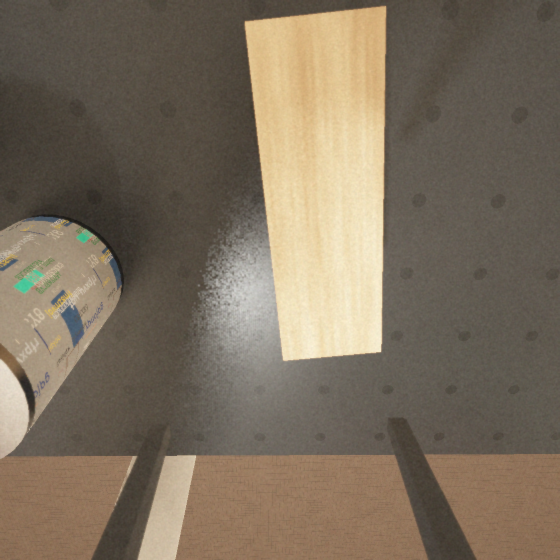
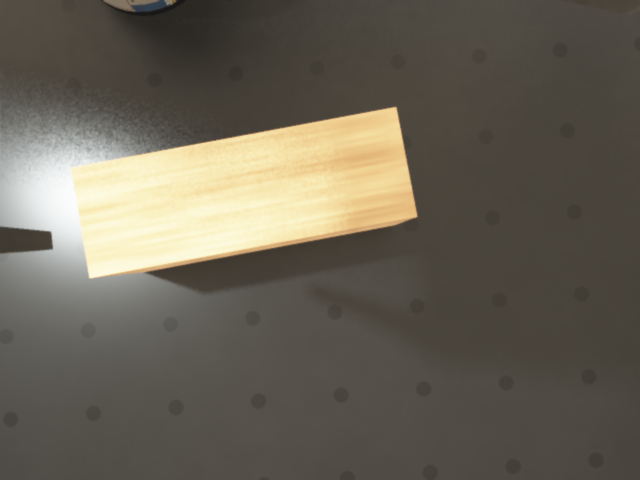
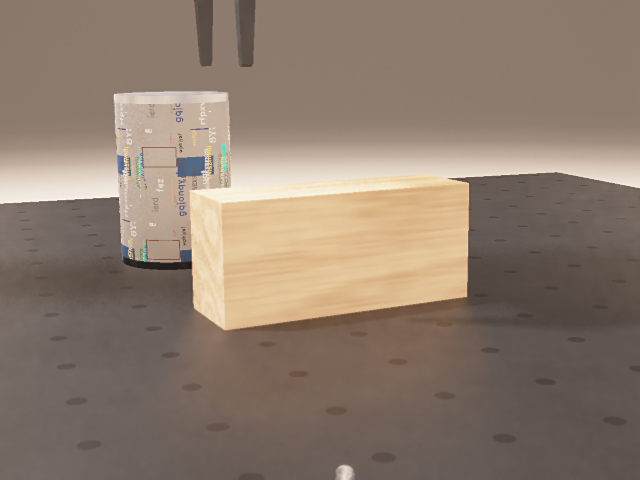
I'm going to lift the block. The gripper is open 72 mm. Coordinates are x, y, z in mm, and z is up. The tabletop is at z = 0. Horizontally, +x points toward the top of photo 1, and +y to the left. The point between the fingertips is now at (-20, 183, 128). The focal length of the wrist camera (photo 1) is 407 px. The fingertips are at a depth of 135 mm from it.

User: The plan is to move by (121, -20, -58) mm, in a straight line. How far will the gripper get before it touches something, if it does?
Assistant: All the way

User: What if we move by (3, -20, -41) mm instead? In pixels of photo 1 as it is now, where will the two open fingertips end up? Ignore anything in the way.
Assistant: (238, 347) and (410, 343)

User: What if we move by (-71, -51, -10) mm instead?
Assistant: (314, 532) and (481, 527)

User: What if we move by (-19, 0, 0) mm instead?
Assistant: (176, 468) and (381, 462)

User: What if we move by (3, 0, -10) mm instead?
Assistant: (175, 399) and (381, 394)
